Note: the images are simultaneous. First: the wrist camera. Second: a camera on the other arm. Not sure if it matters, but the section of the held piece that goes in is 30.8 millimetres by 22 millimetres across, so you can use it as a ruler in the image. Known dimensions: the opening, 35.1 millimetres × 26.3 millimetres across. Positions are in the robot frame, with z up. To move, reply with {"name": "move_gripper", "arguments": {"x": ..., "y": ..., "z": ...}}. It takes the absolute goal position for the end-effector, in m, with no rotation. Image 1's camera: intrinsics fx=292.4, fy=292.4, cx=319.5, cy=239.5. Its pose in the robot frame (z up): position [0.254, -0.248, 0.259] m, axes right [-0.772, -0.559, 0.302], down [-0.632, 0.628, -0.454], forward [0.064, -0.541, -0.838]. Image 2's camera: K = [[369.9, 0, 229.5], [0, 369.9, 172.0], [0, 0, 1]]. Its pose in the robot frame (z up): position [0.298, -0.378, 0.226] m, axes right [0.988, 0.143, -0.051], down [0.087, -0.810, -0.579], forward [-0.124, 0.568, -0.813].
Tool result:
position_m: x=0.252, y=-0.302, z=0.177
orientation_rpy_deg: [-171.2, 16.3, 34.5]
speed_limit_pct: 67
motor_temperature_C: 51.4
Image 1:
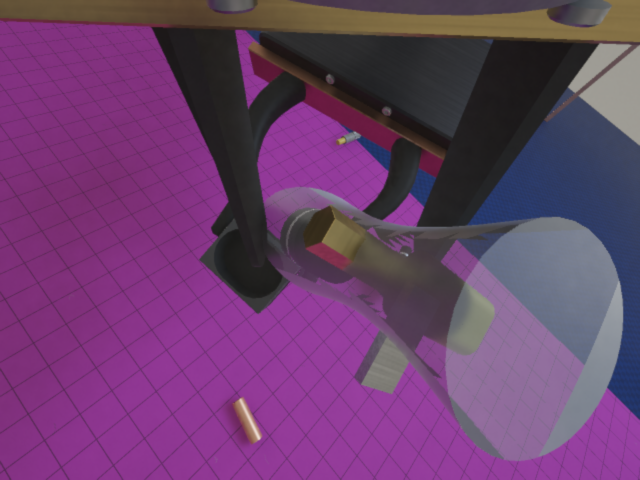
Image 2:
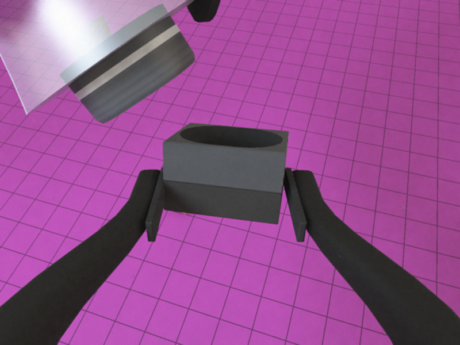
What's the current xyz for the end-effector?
x=0.252, y=-0.302, z=0.177

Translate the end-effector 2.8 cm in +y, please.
{"name": "move_gripper", "arguments": {"x": 0.252, "y": -0.274, "z": 0.177}}
